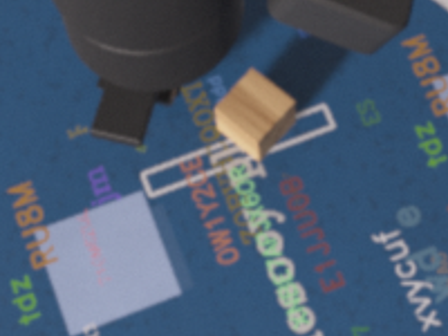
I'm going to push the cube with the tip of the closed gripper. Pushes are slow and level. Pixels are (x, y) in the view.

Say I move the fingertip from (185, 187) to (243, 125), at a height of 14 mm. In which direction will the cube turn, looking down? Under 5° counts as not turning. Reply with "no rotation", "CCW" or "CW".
no rotation
